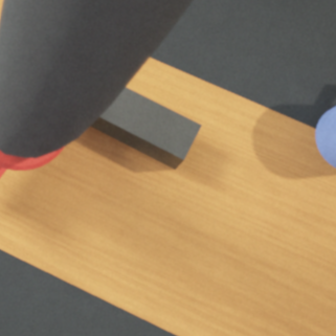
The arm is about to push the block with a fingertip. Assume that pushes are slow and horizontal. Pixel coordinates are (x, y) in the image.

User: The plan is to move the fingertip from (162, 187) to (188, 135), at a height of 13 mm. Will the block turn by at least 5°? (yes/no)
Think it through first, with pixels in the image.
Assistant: In the image, it goes mostly up.
The center of mass is at (137, 123).
The push's line passes right of the center of mass.
Pushing up, right of the center of mass, turns it counterclockwise.
Answer: yes
